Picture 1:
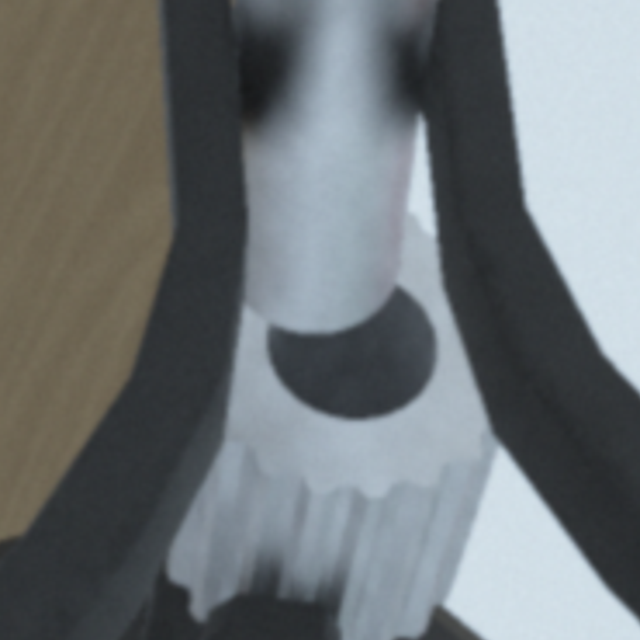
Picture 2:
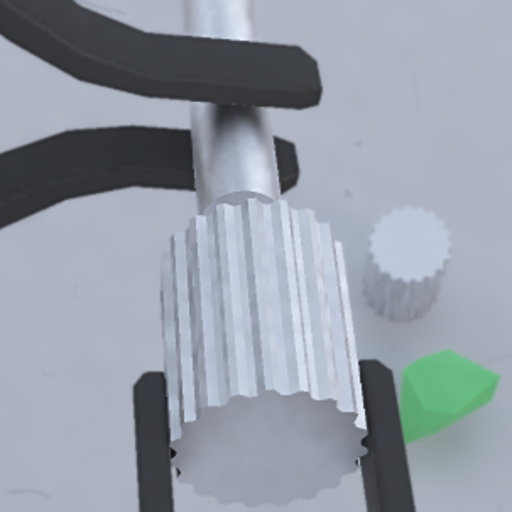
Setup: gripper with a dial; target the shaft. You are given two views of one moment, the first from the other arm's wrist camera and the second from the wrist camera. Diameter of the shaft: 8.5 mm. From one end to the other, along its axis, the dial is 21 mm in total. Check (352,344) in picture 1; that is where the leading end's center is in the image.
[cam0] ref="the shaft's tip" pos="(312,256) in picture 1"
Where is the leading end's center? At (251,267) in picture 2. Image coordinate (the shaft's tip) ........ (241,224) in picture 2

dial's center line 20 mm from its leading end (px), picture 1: (313,519)
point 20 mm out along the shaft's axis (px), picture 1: (296,449)
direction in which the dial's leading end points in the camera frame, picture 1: [0.04, -0.50, -0.86]
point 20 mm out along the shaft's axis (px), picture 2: (257,376)
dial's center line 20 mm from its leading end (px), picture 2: (266,439)
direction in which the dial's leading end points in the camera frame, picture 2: [-0.04, -0.87, 0.49]
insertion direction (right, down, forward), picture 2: [-0.05, -0.85, 0.53]
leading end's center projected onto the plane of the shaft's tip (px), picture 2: (244,205)
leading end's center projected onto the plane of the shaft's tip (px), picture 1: (362,257)

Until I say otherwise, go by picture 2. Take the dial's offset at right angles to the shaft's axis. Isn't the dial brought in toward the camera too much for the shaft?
Yes

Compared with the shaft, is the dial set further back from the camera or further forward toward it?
Further forward

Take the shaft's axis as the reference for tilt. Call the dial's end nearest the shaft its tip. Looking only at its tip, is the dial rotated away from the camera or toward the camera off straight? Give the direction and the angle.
Toward the camera, 3°

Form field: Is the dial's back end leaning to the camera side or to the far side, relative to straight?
The back end leans 3° to the far side.

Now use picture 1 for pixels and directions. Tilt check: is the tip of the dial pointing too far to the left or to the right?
right

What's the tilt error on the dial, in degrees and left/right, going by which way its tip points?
3° right
